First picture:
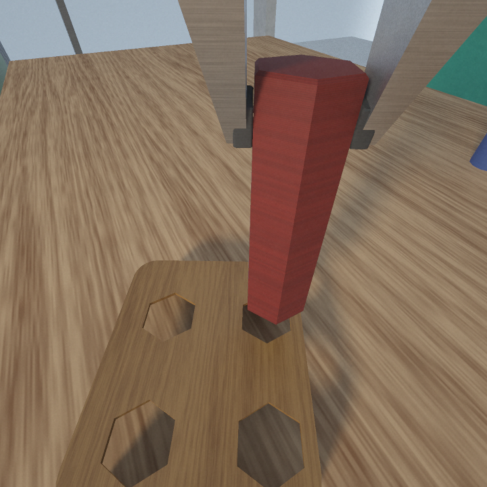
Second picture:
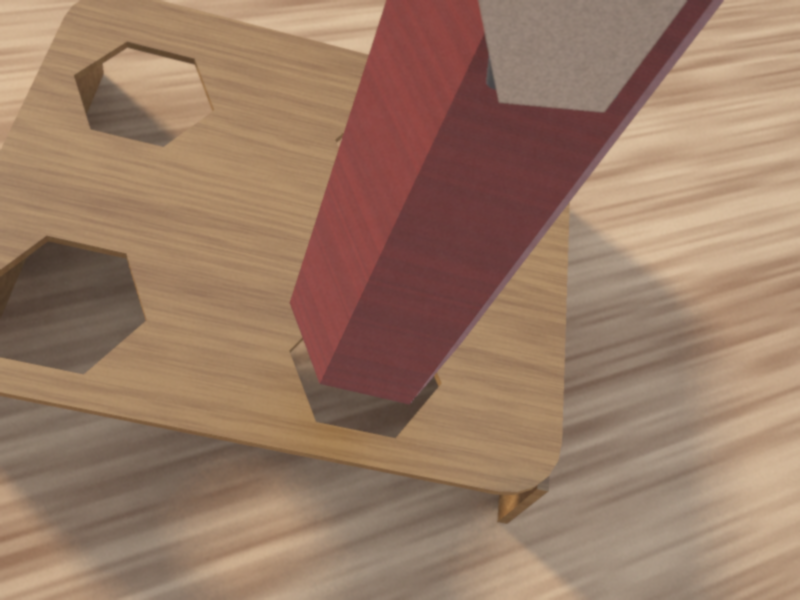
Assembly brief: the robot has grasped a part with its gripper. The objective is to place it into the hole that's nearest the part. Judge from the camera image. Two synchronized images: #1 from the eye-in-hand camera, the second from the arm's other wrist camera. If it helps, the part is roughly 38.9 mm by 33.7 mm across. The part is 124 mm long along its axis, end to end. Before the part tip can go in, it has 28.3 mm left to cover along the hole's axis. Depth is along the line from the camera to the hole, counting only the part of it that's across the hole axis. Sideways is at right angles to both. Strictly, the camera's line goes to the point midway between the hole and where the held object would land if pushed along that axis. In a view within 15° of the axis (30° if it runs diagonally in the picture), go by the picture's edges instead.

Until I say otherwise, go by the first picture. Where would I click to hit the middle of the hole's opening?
[266, 317]

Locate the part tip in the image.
[274, 298]

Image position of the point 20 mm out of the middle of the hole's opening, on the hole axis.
[267, 301]

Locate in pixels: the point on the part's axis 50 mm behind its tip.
[282, 239]

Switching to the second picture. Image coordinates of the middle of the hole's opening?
[366, 367]

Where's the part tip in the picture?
[375, 326]

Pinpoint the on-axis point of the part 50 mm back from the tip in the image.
[442, 200]

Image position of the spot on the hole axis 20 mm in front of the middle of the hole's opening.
[382, 331]

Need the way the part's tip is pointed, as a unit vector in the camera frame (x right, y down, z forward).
[-0.25, 0.45, 0.85]

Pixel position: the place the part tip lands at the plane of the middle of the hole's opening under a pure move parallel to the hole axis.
[353, 377]

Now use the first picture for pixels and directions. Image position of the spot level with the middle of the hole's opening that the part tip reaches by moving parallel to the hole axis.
[271, 320]

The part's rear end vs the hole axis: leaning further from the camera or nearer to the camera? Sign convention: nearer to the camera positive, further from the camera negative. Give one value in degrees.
-2

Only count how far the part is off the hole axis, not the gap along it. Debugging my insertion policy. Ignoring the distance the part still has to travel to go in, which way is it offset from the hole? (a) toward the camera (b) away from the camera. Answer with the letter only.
a

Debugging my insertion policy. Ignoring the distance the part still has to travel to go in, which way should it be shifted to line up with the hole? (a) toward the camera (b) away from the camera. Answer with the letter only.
b

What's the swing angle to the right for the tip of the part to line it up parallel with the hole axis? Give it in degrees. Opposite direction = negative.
1

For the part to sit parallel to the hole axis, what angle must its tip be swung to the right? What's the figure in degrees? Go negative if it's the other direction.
1

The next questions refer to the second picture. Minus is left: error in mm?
-1.9 mm

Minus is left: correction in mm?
1.9 mm
